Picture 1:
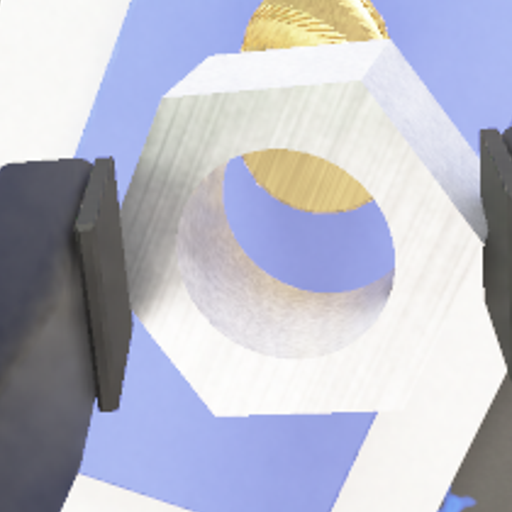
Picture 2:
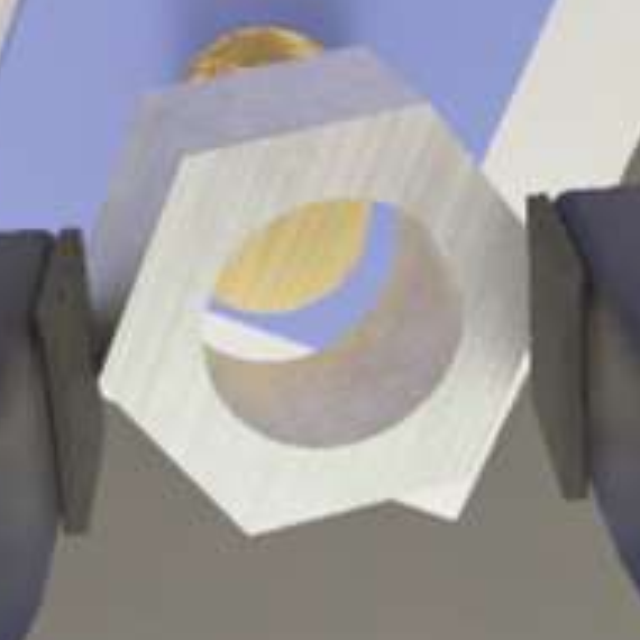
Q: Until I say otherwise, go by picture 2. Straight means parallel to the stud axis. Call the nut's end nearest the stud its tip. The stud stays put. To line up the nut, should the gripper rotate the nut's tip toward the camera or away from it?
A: Rotate the tip 2° away from the camera.
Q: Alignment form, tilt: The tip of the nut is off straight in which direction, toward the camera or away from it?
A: The tip is off straight by 2° toward the camera.
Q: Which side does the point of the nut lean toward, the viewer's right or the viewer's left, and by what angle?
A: The viewer's left, 14°
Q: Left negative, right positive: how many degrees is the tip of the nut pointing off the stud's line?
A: -14°
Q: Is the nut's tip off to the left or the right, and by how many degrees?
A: The left, 14°
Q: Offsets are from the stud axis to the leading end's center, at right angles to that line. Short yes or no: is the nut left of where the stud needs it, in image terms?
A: No
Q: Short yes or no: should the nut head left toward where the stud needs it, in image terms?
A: Yes
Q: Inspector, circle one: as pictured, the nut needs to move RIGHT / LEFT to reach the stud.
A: Left
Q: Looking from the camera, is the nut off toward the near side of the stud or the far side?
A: Near side
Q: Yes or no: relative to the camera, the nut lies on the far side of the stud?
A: No
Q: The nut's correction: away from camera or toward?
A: Away from the camera.
